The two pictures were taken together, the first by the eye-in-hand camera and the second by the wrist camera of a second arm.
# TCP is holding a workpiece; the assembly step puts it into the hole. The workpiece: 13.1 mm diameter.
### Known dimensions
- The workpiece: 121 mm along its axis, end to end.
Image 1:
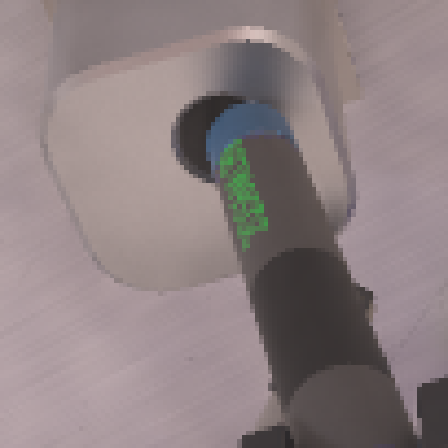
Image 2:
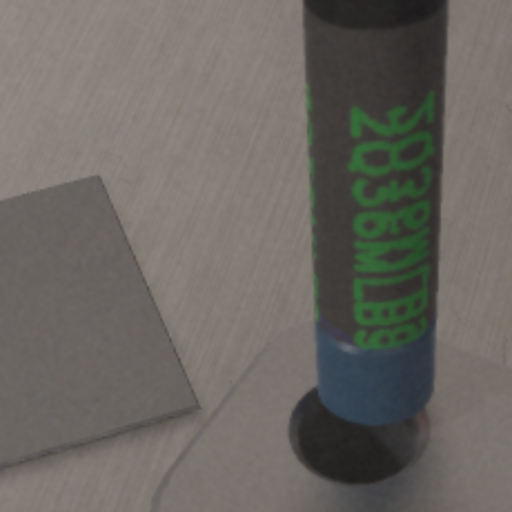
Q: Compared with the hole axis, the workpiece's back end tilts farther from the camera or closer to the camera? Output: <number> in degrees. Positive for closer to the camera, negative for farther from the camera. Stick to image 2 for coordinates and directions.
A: -8
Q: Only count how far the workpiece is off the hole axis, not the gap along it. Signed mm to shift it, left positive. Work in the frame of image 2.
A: 2 mm
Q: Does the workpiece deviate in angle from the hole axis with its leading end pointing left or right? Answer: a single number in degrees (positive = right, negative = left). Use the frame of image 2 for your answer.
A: 0
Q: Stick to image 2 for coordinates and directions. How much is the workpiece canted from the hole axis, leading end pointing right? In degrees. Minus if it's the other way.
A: 0
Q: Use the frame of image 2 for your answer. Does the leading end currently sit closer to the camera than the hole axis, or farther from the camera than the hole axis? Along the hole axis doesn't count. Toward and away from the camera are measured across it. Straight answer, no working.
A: farther
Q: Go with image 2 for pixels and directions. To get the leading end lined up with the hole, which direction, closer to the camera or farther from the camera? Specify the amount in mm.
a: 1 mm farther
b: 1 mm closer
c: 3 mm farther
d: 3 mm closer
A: d
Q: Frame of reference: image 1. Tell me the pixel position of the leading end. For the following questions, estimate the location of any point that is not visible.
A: (249, 141)
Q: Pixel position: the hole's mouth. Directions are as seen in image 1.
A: (224, 139)
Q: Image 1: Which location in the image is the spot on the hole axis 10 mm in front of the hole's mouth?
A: (225, 172)
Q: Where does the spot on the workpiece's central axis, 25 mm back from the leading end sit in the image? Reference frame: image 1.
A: (274, 212)
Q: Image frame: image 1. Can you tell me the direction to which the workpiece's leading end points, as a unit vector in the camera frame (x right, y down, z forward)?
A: [-0.21, -0.54, 0.81]
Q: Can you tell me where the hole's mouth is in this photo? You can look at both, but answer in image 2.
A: (358, 428)
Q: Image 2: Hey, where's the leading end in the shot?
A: (375, 390)
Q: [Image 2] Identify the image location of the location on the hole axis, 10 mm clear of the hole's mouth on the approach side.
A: (357, 372)
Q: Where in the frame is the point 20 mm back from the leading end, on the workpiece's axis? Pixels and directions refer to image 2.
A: (375, 249)
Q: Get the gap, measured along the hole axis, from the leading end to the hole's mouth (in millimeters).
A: 3
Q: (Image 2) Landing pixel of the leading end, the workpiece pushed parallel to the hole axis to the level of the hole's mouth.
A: (375, 405)
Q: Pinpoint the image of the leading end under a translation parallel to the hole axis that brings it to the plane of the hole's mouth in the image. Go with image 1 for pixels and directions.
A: (248, 132)
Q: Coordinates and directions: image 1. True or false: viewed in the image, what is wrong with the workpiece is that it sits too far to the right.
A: True
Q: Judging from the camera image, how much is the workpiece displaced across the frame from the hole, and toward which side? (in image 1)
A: 4 mm toward the right
